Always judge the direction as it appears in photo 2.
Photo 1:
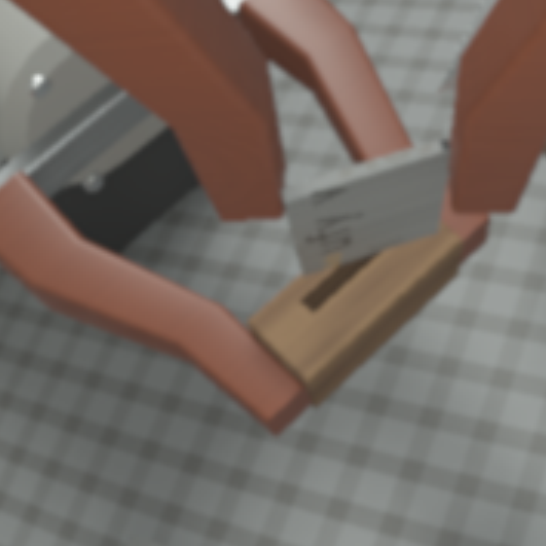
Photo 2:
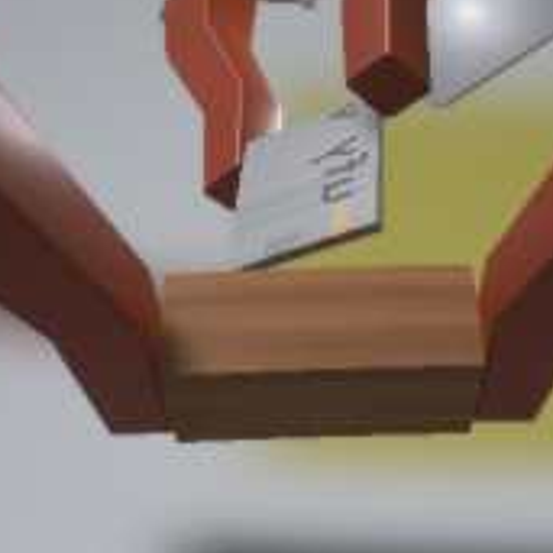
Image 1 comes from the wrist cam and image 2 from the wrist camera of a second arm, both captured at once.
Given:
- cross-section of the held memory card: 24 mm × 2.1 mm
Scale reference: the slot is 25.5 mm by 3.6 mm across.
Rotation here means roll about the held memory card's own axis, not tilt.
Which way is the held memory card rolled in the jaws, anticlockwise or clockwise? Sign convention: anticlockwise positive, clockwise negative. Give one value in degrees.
-17
